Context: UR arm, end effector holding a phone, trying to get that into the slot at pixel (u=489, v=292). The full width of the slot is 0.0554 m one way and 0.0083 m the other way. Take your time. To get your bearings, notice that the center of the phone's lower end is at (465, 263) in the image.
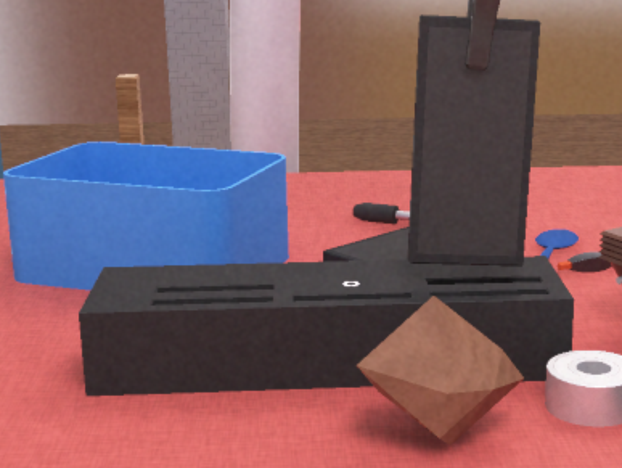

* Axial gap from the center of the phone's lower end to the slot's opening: 12 mm
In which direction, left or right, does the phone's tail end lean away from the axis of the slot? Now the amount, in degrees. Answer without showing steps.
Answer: Right, 3 degrees
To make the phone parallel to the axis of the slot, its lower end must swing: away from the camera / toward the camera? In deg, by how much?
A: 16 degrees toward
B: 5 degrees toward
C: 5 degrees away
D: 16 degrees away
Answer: C
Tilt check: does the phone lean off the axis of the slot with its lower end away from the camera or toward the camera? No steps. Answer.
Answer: Toward
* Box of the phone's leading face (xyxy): [409, 260, 521, 266]
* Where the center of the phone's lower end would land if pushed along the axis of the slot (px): (464, 286)
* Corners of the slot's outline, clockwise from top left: (430, 290), (545, 287), (549, 293), (432, 296)
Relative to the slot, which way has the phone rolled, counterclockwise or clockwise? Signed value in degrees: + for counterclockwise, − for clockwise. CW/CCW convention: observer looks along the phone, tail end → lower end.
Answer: 0
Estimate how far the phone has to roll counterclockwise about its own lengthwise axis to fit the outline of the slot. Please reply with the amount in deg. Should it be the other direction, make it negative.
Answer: 0
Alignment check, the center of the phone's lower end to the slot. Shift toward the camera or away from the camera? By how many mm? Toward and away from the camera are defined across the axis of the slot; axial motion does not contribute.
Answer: Unclear from this view: probably between 9 mm toward and 1 mm away. I'd look again from closer, or from another side.
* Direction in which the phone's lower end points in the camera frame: [-0.05, 0.98, 0.21]
